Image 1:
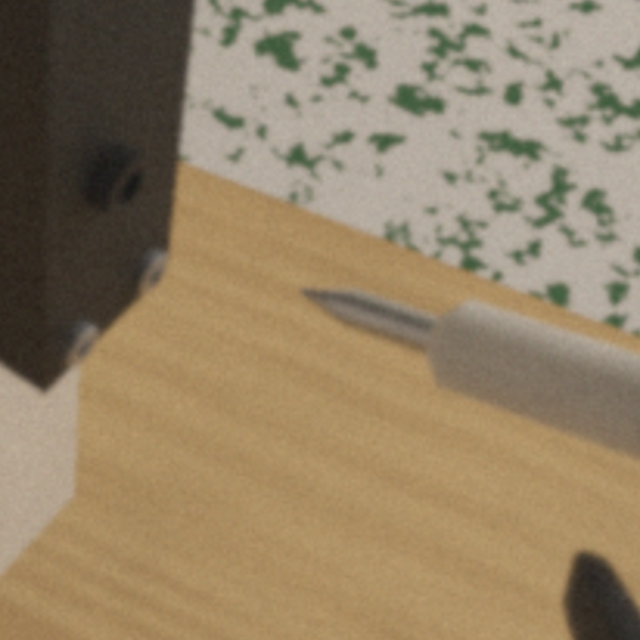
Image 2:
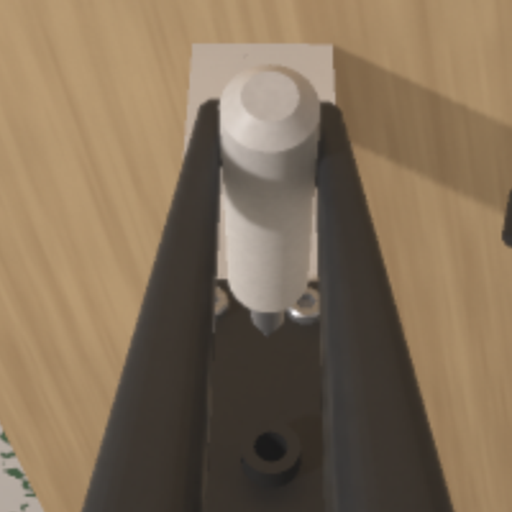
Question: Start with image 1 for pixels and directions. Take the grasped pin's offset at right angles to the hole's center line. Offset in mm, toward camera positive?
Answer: -1 mm
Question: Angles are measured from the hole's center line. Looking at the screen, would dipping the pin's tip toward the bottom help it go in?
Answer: No
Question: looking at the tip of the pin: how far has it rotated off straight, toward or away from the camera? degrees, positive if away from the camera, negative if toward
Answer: +14°
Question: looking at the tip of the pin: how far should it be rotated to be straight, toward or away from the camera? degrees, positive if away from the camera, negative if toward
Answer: -14°
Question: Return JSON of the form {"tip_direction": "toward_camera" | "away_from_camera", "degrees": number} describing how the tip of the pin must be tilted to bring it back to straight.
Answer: {"tip_direction": "toward_camera", "degrees": 14}
